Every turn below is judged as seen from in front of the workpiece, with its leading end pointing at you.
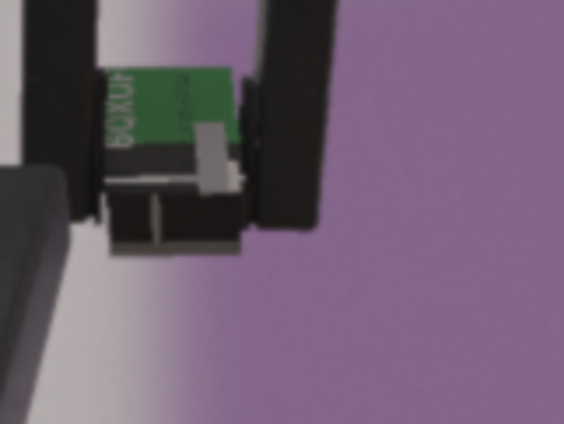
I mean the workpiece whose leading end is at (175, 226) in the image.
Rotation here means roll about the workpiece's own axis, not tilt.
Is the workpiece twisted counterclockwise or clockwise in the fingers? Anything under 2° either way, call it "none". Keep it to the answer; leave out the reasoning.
counterclockwise
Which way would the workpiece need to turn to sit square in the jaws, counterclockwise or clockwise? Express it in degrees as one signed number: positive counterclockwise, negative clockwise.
-5
